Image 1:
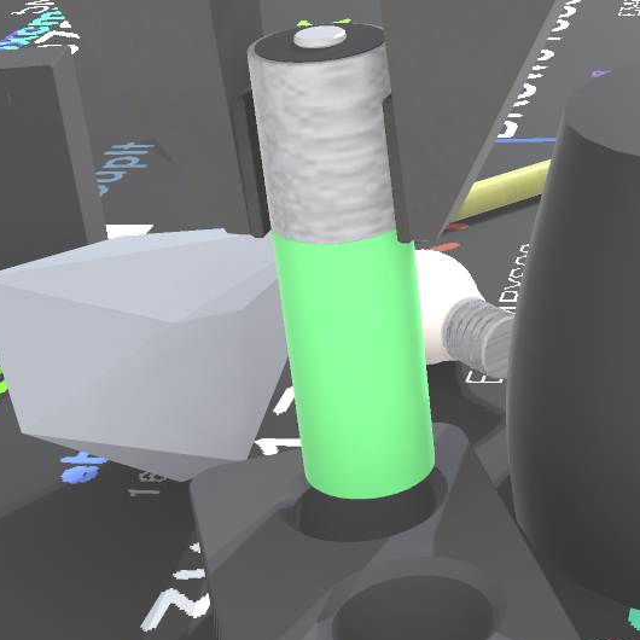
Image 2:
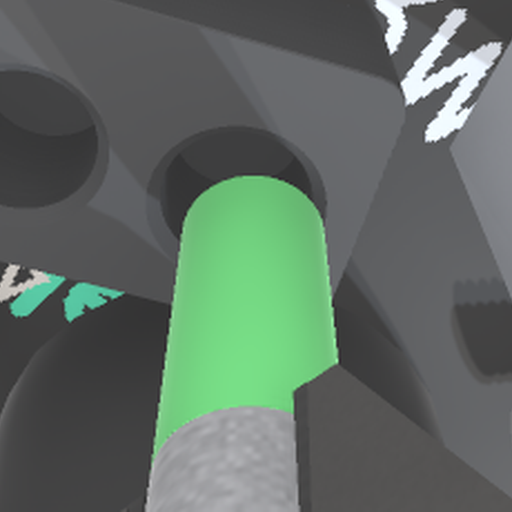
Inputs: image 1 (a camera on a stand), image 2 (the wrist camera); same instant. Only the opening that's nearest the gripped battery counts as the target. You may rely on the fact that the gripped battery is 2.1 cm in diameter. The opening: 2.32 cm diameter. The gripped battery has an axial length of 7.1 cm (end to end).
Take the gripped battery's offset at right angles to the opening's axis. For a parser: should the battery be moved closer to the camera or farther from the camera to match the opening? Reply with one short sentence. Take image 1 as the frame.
It should be moved closer to the camera.
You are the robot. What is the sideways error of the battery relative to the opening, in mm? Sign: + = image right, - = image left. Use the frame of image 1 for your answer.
+1.7 mm
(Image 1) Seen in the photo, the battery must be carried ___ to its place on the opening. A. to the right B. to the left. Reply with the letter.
B
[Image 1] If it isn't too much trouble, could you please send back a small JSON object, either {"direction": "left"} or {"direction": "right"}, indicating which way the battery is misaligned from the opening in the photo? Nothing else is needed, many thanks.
{"direction": "right"}
